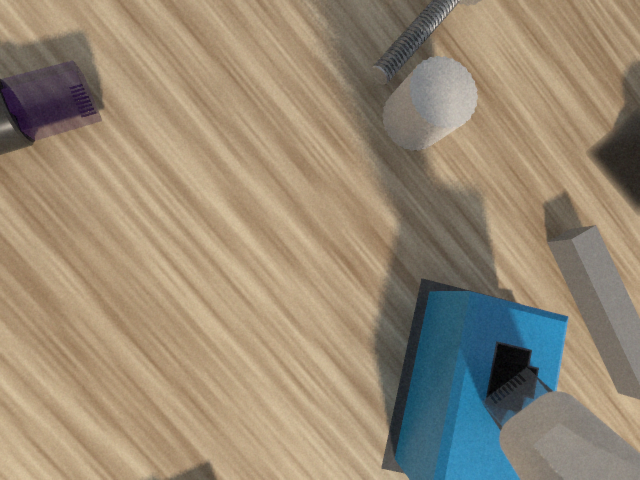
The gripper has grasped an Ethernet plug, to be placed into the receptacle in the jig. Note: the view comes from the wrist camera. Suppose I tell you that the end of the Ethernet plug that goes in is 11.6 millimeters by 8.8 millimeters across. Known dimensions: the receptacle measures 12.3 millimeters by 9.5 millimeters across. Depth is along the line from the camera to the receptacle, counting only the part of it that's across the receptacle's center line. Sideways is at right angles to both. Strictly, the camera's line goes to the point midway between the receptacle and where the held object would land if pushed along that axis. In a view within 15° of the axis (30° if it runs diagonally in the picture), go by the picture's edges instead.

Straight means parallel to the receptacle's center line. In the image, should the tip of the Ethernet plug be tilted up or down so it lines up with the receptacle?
down
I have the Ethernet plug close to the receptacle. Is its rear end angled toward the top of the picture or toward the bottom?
Bottom
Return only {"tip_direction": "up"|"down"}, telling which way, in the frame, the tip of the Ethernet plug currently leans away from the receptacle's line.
{"tip_direction": "up"}
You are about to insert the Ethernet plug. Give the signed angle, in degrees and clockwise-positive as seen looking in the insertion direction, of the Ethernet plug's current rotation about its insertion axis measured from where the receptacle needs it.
+36°
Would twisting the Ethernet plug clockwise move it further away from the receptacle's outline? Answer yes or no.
Yes
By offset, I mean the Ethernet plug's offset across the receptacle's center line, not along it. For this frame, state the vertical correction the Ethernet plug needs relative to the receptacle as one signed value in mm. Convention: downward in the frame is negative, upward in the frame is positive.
+3.3 mm
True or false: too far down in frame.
True
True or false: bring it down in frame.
False
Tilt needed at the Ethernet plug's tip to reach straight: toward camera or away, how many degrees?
Toward, 6°
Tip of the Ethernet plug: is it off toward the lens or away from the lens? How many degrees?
Away from the lens, 6°
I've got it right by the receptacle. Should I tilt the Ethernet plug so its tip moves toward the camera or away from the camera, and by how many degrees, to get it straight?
Tip toward the camera, 6°
